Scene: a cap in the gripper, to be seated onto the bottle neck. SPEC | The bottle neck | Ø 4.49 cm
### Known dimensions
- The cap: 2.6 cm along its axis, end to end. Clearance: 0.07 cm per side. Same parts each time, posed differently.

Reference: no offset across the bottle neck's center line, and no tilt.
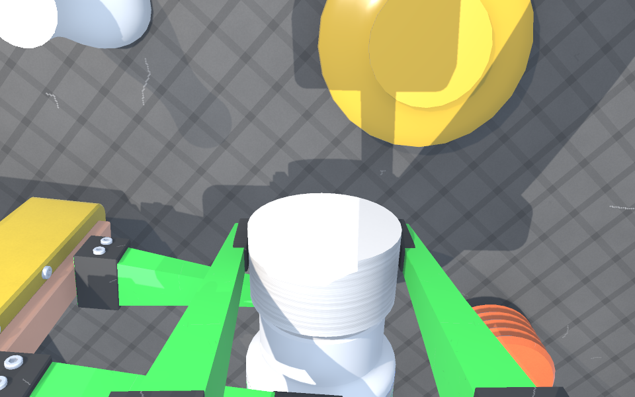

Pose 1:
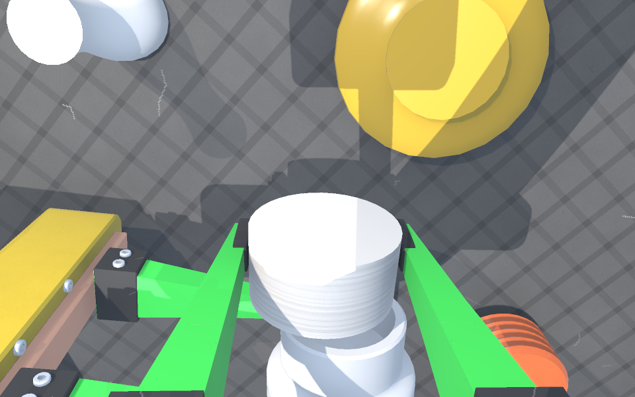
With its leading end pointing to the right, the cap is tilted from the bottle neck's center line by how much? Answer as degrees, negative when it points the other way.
-2

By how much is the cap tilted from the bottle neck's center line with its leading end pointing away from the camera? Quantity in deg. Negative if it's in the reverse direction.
2

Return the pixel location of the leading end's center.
[321, 290]

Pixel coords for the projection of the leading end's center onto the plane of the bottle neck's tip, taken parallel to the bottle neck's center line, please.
[320, 310]

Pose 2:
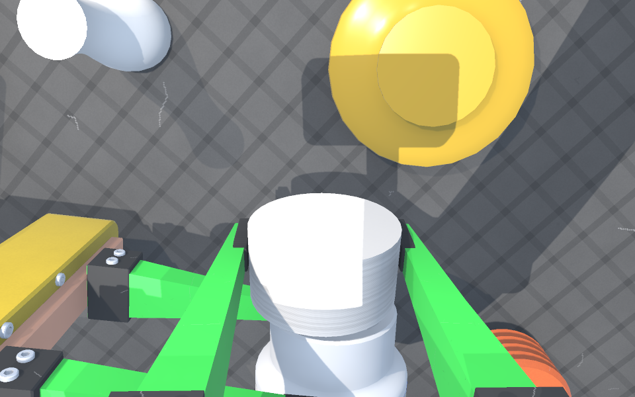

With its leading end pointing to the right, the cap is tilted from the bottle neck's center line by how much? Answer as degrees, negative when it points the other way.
0

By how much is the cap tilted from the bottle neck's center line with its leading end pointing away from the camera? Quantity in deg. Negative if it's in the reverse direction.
6

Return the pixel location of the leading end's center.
[322, 289]

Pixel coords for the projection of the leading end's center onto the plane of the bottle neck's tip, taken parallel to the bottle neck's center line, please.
[322, 304]
